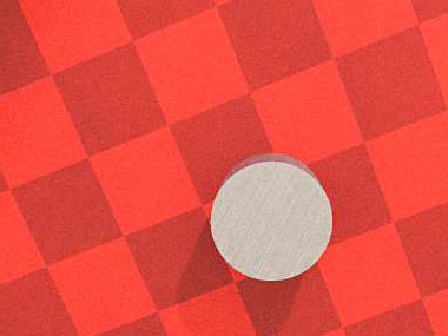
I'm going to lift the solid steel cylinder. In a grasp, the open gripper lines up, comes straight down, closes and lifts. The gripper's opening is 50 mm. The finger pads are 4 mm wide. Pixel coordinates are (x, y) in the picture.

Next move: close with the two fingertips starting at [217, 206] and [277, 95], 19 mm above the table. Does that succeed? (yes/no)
no
